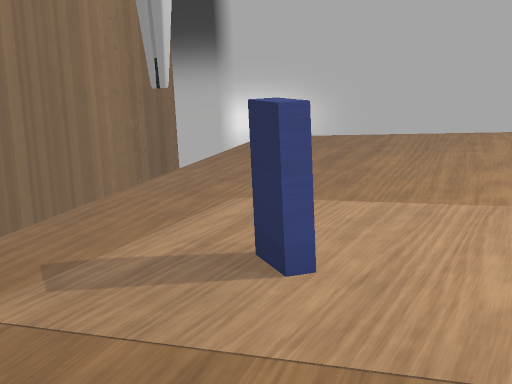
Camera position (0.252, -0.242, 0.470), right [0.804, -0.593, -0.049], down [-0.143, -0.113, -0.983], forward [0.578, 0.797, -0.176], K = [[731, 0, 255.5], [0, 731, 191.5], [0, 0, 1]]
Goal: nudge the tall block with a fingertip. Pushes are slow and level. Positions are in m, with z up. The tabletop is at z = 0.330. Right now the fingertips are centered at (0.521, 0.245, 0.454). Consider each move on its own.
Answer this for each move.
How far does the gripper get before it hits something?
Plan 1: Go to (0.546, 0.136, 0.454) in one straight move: All the way
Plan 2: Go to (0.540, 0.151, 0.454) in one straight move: All the way
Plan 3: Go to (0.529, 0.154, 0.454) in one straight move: All the way
